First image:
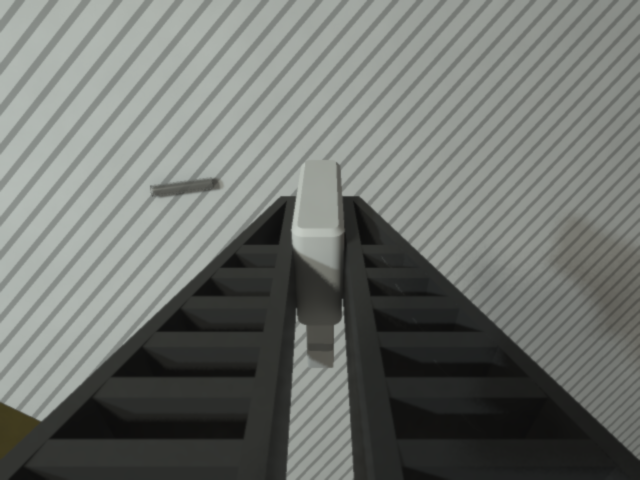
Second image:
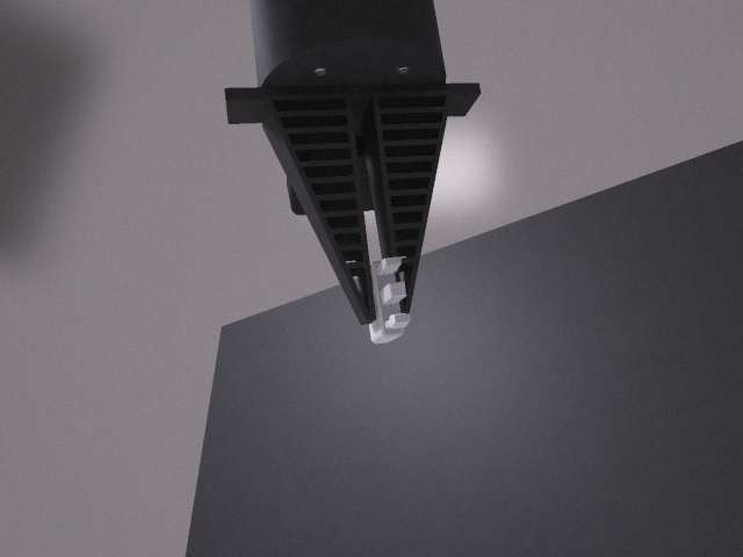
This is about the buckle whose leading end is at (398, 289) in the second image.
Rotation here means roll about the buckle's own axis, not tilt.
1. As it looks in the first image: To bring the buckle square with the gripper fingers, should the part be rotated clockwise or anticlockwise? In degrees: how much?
anticlockwise, 1.1°
